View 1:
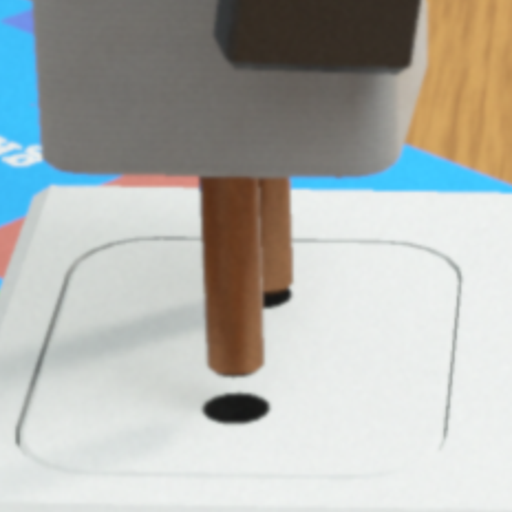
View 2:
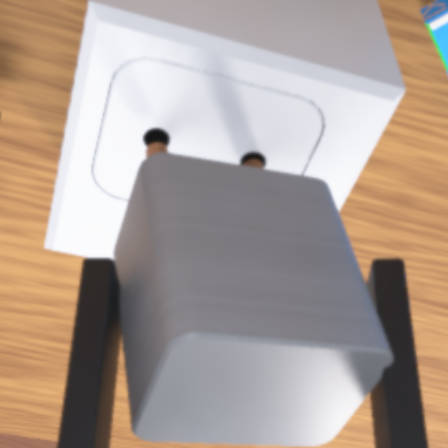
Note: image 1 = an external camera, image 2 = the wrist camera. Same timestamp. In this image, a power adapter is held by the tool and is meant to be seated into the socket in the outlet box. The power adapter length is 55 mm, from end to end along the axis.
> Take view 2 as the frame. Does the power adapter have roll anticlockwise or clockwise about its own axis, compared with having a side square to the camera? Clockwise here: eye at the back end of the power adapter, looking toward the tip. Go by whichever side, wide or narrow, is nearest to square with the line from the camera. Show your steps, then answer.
Across its tip, its midline runs from (145, 148) to (261, 168)
Square to the camera, that would run from (145, 173) to (265, 144)
So it's rolled about 28° clockwise
=> Clockwise
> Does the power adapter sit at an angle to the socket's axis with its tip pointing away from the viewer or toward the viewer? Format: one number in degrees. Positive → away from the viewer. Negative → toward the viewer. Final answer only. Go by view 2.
-2
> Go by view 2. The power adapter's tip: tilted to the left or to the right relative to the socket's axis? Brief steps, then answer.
Tip at (205, 158)
50 mm back along its center line: (255, 373)
If it were straight, that would be at (210, 370)
The difference has a component of 44.8 px to the right
At about 6.79 px/mm, that's 44.8 / 6.79 = 6.6 mm
Its back end leans asin(6.6 / 50) = 8° that way, so its tip points to the left
=> Left
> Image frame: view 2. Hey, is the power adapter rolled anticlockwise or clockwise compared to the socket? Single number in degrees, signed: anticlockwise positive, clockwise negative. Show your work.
Across its tip, its midline runs from (145, 148) to (261, 168)
Matched to the socket, that would run from (145, 149) to (262, 167)
So it's rolled about 1° clockwise
=> -1
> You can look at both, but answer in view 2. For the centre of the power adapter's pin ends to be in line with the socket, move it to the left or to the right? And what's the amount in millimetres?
0.1 mm right
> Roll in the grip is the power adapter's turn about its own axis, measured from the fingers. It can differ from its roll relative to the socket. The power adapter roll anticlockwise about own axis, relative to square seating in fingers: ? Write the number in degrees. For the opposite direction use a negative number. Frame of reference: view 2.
-20
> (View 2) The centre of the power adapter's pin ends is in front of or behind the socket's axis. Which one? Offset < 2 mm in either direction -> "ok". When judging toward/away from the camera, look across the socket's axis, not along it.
ok
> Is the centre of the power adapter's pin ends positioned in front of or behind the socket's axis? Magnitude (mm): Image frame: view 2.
0.3 mm behind
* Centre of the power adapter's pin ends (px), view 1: (252, 327)
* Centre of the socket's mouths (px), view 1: (248, 350)
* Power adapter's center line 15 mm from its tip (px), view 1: (244, 141)
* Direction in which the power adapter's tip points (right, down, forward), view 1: [-0.01, 0.93, 0.37]
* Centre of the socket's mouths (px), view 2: (205, 151)
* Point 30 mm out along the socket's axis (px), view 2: (208, 263)
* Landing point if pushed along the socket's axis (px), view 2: (205, 152)
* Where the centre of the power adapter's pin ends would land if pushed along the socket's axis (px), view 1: (253, 350)
